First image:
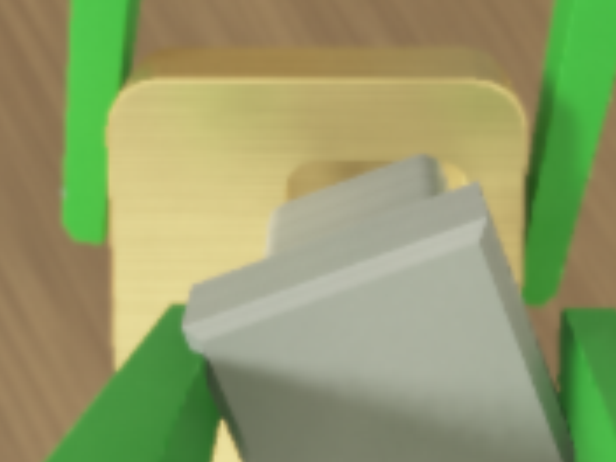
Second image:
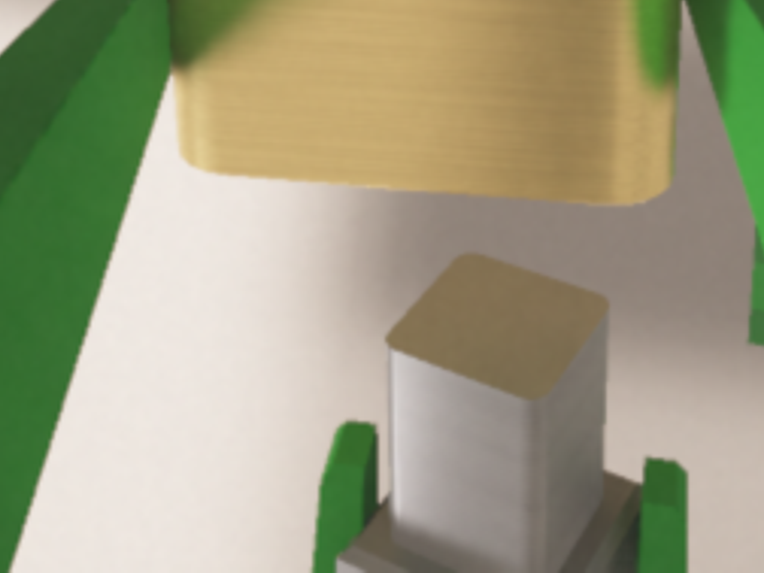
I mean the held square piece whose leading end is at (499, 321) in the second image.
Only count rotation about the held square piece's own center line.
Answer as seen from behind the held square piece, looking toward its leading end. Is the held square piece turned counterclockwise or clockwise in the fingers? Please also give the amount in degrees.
Counterclockwise, 21 degrees
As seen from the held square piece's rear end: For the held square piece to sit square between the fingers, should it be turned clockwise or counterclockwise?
Clockwise
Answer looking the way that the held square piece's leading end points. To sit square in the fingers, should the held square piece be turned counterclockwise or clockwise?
Clockwise
